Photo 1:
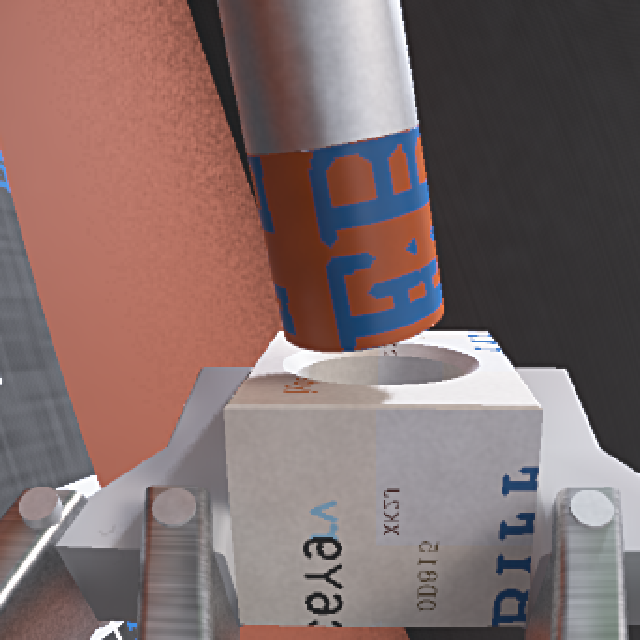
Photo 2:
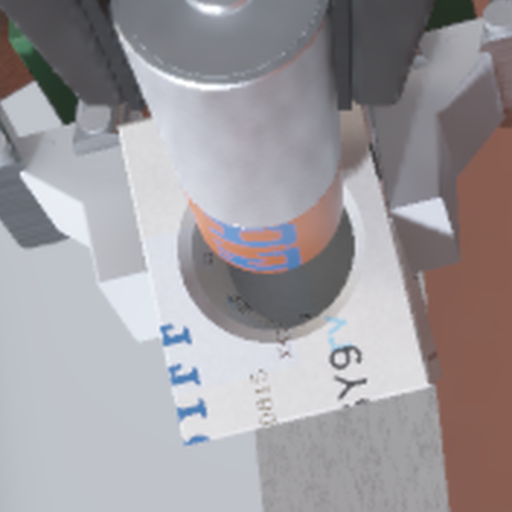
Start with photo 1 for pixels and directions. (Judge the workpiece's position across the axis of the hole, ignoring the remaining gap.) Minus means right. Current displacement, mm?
2.0 mm

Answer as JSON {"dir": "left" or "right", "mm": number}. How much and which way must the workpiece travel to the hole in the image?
{"dir": "right", "mm": 2.0}

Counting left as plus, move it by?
-2.0 mm

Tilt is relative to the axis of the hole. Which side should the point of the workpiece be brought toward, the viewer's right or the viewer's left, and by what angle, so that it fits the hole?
The viewer's left, 9°

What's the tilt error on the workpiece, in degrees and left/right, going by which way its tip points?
9° right

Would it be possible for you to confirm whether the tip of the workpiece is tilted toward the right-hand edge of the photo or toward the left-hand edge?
It is tilted toward the right-hand edge.

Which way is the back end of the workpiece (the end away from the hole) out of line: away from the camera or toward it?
Toward it

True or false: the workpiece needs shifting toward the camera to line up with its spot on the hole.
False

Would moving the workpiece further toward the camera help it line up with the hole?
No

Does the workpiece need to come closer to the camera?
No.
